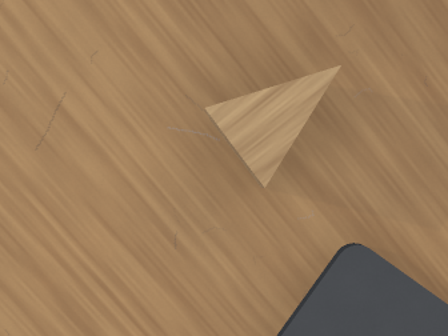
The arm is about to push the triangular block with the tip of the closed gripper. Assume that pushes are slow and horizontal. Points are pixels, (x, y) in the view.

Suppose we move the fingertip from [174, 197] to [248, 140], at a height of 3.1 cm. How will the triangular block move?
It slides along with almost no turn.
